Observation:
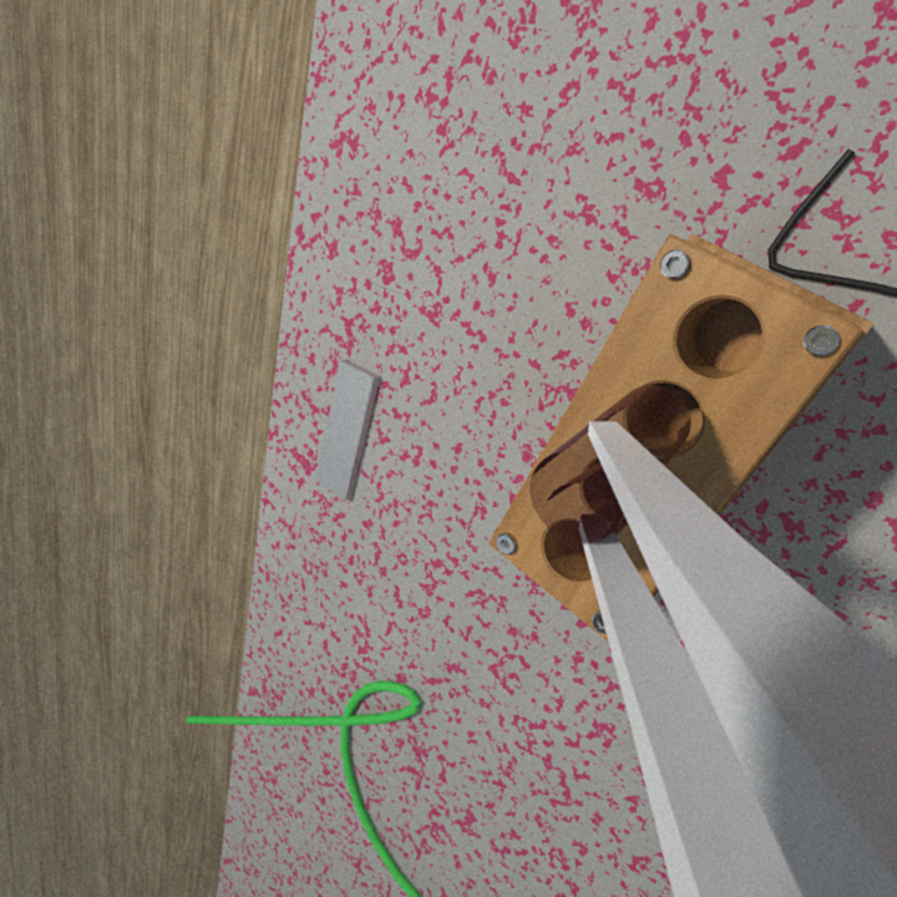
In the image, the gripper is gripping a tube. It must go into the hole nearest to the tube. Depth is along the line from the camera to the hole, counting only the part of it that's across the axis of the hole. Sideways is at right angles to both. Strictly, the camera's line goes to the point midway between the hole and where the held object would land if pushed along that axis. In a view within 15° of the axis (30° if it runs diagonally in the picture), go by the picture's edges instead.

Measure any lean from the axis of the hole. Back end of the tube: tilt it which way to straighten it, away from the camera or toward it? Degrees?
Toward the camera, 5.5°

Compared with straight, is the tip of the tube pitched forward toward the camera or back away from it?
The tip is pitched forward toward the camera.

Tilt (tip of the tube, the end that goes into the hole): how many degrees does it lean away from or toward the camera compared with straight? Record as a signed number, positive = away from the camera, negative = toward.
-5.5°

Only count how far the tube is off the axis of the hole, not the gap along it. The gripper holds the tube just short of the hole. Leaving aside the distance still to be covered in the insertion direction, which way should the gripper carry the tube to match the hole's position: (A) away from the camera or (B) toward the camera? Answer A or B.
A

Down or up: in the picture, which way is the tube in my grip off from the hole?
up

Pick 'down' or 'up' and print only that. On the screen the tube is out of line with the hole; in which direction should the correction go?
down

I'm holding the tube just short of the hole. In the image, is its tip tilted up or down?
Up
